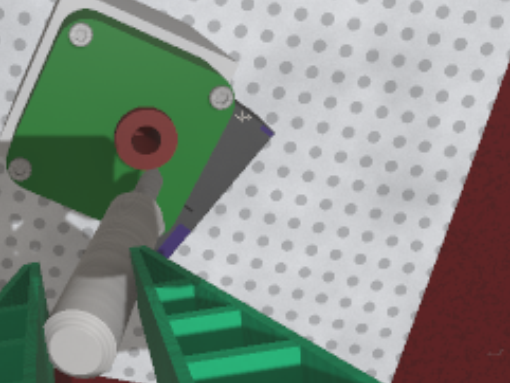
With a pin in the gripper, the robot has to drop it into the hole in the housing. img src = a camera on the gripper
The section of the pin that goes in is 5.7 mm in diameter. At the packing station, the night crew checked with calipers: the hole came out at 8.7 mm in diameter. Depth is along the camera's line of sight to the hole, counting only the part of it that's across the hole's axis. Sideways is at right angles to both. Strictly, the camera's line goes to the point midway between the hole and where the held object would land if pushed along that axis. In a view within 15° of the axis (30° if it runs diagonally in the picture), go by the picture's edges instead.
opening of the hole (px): [146, 140]
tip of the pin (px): [156, 169]
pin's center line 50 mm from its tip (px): [120, 251]
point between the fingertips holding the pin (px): [89, 286]
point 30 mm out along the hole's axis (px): [157, 172]
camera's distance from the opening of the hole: 21.5 cm
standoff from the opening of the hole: 0.021 m
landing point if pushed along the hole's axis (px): [148, 147]
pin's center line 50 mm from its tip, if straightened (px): [183, 245]
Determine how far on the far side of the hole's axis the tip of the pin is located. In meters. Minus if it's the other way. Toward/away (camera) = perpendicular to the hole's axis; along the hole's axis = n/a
0.002
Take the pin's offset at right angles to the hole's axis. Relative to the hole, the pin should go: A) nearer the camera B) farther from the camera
A
